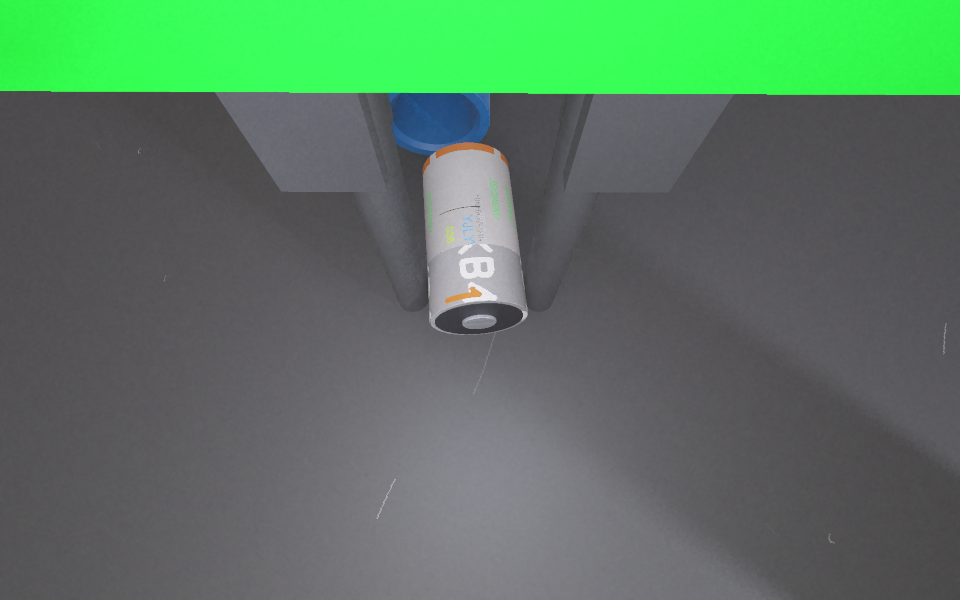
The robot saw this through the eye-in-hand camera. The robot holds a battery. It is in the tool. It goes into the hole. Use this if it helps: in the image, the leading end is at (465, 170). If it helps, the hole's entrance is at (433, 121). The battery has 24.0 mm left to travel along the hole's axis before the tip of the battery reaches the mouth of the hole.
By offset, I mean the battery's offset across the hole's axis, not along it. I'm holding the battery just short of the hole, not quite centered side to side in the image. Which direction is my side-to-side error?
Rightward.

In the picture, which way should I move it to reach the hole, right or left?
left

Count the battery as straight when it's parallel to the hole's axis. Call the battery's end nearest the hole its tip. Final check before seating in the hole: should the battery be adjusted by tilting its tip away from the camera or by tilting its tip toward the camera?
It should be adjusted by tilting its tip 2° toward the camera.

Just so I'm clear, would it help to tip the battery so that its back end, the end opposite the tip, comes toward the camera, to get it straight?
No

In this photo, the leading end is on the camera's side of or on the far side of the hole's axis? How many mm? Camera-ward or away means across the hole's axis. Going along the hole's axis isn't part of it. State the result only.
1 mm to the camera's side
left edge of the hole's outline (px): (391, 119)
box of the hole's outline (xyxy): [391, 90, 475, 147]
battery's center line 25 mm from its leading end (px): (470, 227)
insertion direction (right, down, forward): [0.00, -0.93, 0.37]
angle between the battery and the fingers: 89°
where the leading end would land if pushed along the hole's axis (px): (466, 120)
